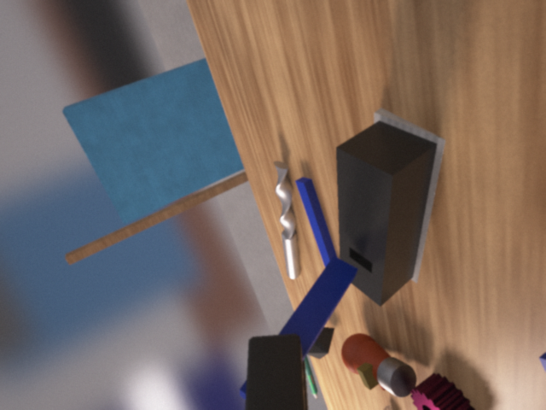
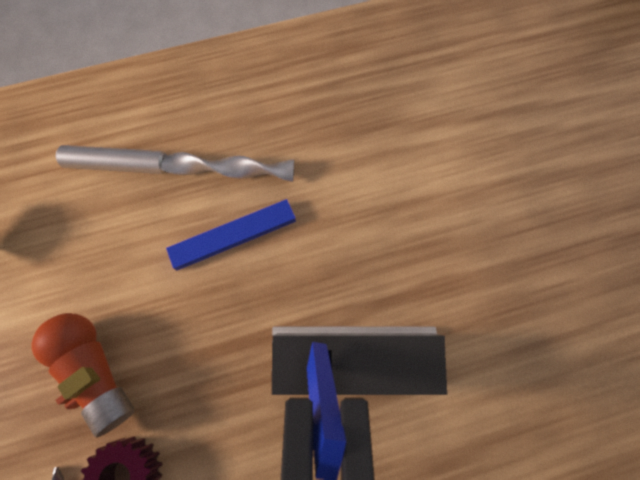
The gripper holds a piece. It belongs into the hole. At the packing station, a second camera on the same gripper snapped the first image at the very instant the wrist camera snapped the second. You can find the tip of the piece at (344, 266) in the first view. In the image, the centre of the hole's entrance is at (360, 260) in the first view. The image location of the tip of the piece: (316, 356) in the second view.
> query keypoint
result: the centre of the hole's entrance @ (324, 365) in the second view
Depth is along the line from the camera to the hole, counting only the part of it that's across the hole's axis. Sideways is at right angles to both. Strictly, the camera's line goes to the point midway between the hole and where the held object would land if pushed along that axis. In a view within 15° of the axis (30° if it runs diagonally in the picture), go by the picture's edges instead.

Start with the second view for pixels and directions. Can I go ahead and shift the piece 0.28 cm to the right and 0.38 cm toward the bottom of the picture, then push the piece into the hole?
Not yet. Tilt the piece's rear end 4 degrees to the left and 18 degrees toward the top of the picture, pivoting on its tip. Twist it 11 degrees anticlockwise, as seen from its rear end. Then make that move, and guide it straight in.
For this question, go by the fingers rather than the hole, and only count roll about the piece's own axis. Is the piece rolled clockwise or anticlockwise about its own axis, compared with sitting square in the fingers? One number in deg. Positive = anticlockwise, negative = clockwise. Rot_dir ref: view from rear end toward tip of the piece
-11
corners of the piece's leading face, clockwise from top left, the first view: (333, 255), (358, 268), (355, 276), (331, 263)
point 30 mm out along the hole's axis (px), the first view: (301, 308)
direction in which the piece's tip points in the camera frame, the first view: [0.56, -0.57, 0.60]
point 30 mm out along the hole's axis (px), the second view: (325, 377)
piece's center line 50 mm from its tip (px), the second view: (327, 436)
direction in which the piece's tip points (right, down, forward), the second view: [-0.06, -0.15, 0.99]
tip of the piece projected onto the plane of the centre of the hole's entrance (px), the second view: (316, 355)
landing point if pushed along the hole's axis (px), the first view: (353, 259)
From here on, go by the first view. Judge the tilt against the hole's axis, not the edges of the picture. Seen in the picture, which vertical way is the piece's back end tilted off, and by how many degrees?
Down, 14°
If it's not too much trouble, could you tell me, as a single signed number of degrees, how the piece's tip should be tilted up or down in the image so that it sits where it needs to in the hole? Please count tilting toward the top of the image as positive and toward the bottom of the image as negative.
-14°
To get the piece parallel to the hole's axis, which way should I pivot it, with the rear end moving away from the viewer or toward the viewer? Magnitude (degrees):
away, 12 degrees
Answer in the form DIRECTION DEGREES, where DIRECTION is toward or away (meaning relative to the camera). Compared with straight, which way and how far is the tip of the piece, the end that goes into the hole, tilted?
away 12
